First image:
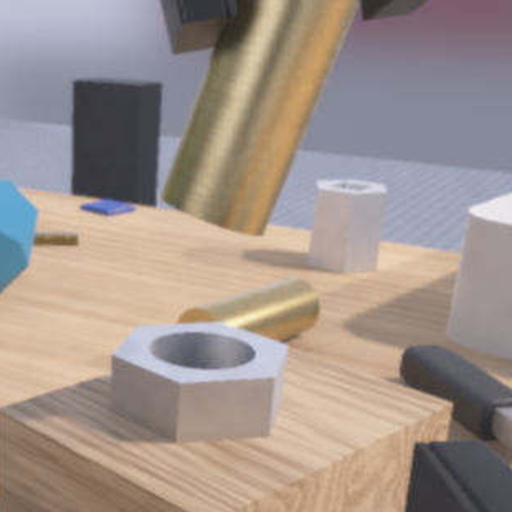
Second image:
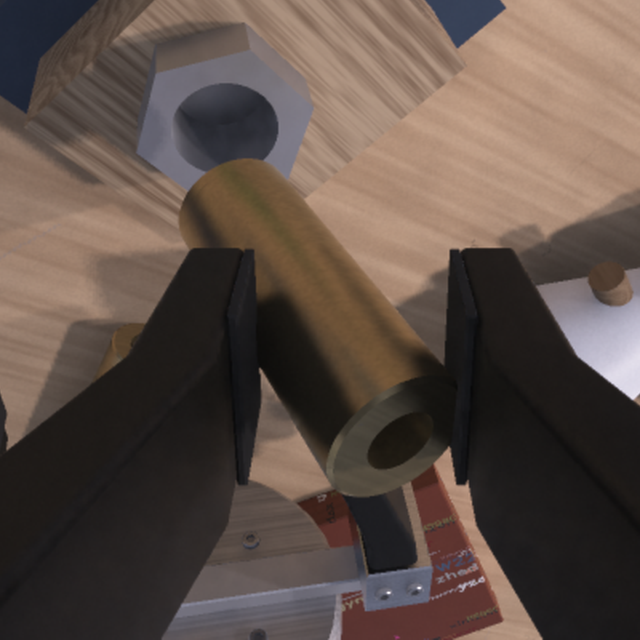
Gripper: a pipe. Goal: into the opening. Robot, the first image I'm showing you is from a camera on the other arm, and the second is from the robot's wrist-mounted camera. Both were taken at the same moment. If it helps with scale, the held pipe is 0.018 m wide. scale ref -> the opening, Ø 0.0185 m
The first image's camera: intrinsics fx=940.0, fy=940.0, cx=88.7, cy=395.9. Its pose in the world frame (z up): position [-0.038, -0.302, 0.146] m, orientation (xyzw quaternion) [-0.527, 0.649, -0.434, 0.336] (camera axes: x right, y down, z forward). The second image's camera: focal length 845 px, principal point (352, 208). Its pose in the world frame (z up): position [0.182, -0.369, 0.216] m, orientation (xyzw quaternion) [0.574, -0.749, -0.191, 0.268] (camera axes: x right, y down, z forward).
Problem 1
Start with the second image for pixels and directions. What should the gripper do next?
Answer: Swing the pipe's back end 17.7 degrees to the left, pivoting on its tip. Then guide it straight in.
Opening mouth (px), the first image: (201, 349)
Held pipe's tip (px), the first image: (211, 215)
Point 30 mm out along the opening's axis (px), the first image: (214, 173)
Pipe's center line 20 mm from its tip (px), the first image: (259, 93)
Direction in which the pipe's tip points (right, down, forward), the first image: [-0.32, 0.88, 0.36]
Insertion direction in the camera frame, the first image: [-0.02, 0.92, 0.40]
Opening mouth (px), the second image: (225, 130)
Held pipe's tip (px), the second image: (235, 210)
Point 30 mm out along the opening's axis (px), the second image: (239, 238)
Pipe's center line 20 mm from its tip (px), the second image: (291, 287)
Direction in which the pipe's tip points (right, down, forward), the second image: [-0.47, -0.52, 0.71]
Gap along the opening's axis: 23 mm
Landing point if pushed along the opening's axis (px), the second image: (225, 130)
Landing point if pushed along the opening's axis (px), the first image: (201, 349)
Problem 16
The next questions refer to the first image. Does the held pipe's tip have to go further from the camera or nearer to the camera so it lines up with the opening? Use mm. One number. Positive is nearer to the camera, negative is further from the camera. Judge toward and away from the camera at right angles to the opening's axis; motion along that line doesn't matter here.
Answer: 0
